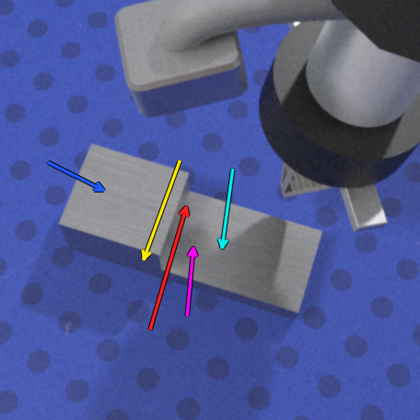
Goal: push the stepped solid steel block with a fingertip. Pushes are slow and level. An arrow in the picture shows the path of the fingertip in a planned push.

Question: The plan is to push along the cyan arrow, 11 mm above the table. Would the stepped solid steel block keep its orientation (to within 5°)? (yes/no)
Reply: no
